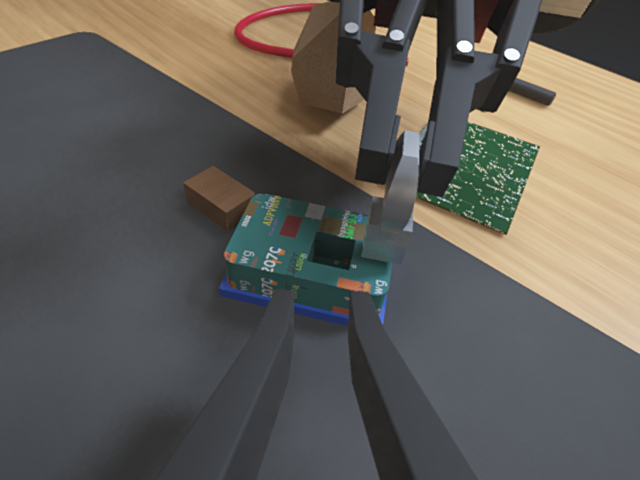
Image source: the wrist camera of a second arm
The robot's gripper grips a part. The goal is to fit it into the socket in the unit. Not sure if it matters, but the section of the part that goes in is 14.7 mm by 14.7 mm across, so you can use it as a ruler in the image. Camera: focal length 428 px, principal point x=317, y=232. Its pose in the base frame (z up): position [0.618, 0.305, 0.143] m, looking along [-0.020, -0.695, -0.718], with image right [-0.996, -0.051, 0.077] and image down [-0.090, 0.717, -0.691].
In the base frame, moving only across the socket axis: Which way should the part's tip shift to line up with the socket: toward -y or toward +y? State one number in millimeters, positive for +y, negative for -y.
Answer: -0.2
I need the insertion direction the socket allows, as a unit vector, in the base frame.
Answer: [0.00, 0.00, -1.00]
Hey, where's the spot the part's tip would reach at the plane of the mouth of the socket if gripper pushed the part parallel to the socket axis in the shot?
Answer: x=380, y=254
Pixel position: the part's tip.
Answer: x=382, y=246
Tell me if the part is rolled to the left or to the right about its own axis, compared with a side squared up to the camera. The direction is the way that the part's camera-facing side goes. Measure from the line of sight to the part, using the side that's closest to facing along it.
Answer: Right
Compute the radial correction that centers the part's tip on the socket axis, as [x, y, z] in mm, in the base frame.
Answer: [18.6, -0.2, 0.0]
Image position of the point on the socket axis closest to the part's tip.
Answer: x=333, y=242
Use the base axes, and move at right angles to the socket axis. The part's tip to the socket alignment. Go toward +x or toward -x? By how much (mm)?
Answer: 18.6 mm +x
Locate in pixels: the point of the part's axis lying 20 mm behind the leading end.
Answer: x=393, y=207
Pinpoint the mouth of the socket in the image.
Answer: x=332, y=250
